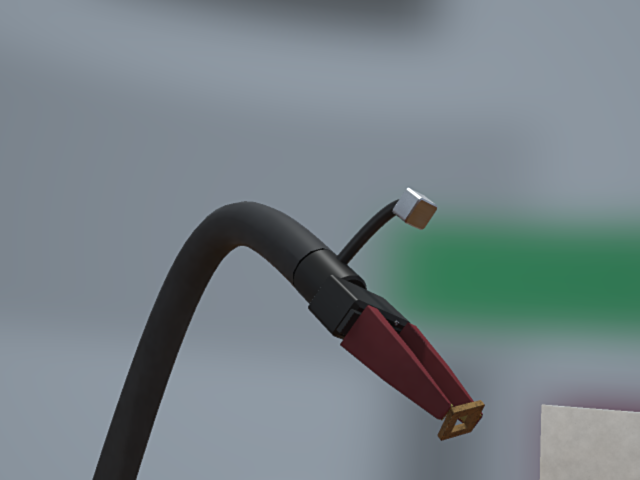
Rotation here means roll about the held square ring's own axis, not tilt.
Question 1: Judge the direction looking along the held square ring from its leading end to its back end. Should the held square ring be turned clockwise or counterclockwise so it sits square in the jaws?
clockwise
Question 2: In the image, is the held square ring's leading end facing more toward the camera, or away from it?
toward
